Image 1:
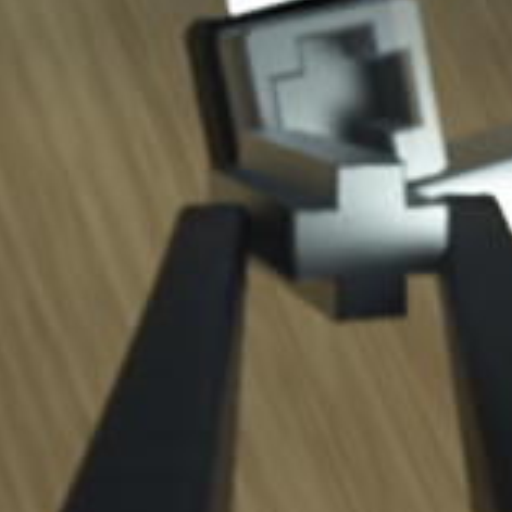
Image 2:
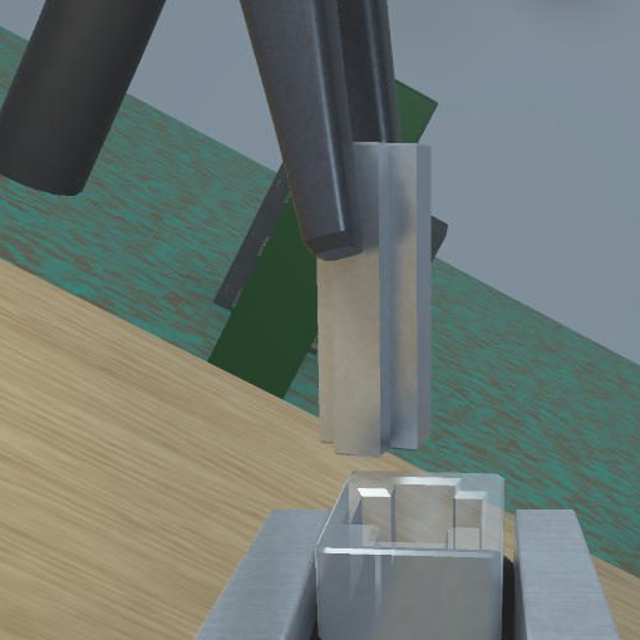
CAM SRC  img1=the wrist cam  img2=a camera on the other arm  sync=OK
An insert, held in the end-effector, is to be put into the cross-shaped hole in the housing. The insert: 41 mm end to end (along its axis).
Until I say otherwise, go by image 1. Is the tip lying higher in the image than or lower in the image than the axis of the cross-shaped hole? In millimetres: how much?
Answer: Lower, 12 mm
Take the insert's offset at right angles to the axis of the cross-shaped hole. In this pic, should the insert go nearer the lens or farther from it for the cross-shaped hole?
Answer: Farther
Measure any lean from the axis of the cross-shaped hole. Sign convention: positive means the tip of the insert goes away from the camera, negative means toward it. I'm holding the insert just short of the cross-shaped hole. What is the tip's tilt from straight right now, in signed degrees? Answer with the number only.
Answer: 3
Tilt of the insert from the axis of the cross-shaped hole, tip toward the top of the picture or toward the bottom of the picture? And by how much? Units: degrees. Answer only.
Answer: Up, 2 deg
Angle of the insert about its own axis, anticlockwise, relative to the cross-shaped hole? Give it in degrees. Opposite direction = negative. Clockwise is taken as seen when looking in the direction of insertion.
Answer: -10
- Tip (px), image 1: (268,192)
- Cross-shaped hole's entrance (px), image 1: (347,102)
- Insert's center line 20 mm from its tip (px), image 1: (312,214)
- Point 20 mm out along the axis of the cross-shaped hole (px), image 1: (411,110)
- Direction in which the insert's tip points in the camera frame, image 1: [-0.21, -0.13, 0.97]
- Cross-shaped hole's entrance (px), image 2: (417,507)
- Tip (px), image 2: (376,440)
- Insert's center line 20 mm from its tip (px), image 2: (374,299)
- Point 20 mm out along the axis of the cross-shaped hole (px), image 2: (416,353)
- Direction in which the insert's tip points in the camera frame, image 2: [-0.01, 0.99, 0.11]
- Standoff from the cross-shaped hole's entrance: 4 mm
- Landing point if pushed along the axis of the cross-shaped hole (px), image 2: (376,464)
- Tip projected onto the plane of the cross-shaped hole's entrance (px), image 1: (259,189)
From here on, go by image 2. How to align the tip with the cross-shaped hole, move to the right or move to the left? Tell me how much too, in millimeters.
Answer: Right, 5 mm
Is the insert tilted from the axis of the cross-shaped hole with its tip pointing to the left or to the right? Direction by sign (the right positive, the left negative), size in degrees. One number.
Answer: -1
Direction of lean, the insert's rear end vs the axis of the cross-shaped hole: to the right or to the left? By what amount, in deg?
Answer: Right, 1 deg
